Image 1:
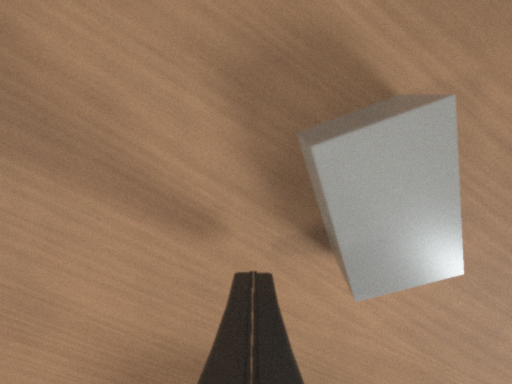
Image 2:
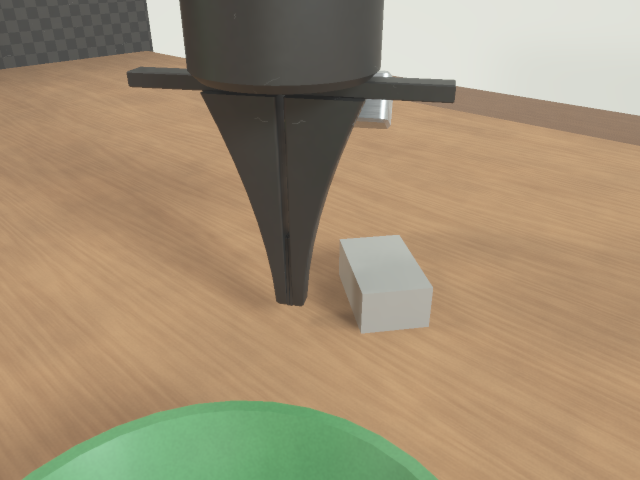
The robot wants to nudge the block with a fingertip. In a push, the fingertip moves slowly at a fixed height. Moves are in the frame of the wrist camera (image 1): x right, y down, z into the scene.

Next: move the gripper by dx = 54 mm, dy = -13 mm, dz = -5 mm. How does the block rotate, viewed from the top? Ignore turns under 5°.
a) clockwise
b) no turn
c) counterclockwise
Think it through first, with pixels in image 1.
The push goes from [253, 278] to [423, 245].
In image 1, it goes mostly right.
The center of mass is at [377, 200].
The push's line passes below the center of mass.
Pushing right, below the center of mass, turns it counterclockwise.
Answer: c
